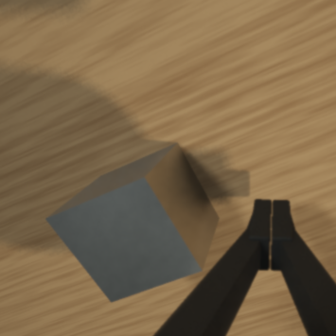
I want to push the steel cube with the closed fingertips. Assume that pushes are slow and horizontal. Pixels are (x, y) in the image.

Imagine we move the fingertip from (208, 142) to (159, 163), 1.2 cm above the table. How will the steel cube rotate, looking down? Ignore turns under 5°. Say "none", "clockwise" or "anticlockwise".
anticlockwise
